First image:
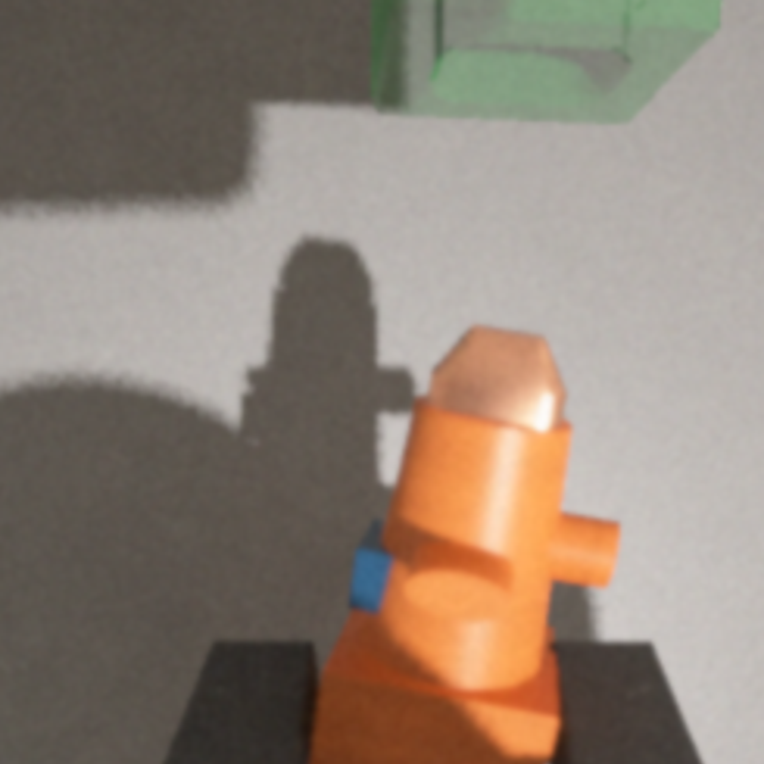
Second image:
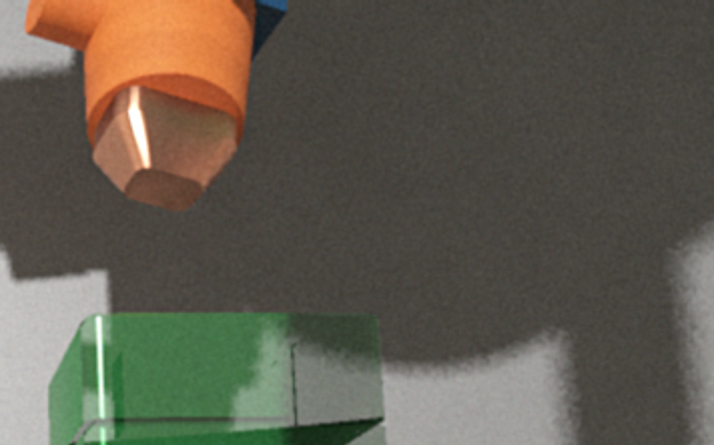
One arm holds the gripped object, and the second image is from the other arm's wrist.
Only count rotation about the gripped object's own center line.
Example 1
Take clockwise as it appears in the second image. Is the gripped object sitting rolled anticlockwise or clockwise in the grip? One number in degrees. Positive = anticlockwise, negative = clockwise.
-6

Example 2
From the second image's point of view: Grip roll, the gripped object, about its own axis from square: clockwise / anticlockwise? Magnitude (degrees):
clockwise, 6 degrees

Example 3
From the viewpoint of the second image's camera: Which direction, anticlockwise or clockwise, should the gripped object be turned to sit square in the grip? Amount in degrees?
anticlockwise, 6 degrees
